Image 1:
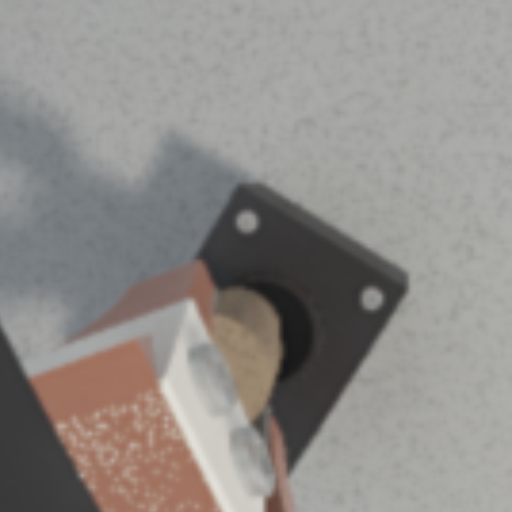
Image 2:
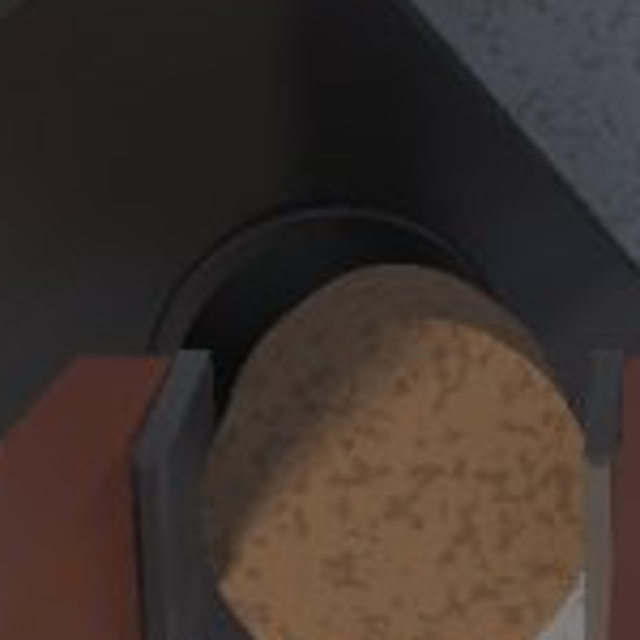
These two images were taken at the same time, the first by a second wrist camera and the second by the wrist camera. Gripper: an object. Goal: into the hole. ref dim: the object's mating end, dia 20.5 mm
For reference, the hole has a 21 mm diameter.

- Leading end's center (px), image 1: (238, 328)
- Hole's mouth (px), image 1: (261, 333)
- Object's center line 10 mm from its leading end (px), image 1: (226, 346)
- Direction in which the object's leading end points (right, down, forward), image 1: [0.15, -0.24, 0.96]
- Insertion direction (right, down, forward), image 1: [0.12, -0.09, 0.99]
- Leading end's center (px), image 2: (396, 387)
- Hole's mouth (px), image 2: (333, 386)
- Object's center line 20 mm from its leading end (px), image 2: (398, 481)
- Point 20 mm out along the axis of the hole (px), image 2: (373, 501)
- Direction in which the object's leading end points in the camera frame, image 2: [-0.10, -0.17, 0.98]
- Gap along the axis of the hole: 7.4 mm
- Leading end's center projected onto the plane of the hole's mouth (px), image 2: (381, 348)
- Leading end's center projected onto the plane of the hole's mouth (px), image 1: (244, 322)

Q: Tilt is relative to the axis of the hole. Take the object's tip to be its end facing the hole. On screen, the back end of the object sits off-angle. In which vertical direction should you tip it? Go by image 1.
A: Up

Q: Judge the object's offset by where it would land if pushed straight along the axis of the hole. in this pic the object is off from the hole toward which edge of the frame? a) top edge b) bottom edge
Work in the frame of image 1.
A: a

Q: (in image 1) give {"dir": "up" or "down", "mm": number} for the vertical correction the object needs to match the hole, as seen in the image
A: {"dir": "down", "mm": 2.2}

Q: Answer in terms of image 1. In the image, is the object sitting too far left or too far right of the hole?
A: Left

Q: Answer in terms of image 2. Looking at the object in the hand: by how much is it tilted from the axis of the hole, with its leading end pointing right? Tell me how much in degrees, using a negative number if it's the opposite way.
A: 6

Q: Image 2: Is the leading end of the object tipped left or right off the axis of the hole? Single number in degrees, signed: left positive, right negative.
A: -6
